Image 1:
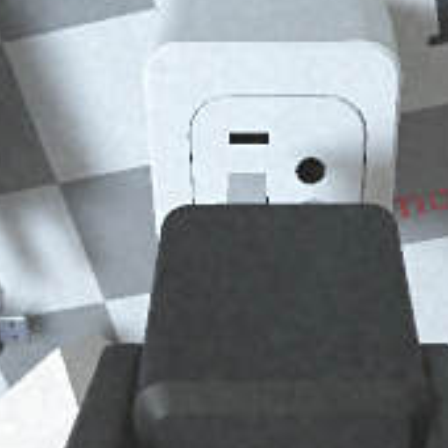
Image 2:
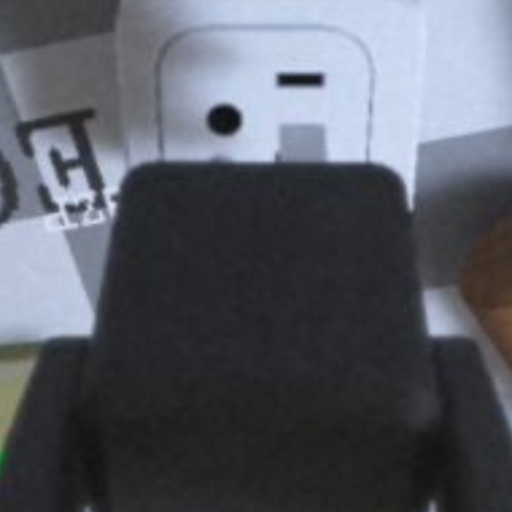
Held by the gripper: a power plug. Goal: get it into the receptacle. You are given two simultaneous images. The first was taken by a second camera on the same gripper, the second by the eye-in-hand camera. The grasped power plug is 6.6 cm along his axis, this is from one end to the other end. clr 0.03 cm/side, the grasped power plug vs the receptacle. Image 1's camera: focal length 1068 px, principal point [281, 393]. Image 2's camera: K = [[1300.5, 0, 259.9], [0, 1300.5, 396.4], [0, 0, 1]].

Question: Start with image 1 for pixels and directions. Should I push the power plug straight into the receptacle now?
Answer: Yes. It's lined up and straight, so guide it straight in.
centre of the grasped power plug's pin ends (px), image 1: [278, 209]
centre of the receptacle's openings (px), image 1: [278, 171]
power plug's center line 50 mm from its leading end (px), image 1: [281, 394]
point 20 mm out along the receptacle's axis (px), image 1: [278, 227]
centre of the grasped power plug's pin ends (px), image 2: [263, 168]
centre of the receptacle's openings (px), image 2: [264, 120]
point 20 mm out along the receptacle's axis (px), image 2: [264, 188]
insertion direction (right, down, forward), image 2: [0.00, -0.63, 0.78]
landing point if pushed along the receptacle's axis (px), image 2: [263, 121]
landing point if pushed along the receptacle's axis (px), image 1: [278, 170]
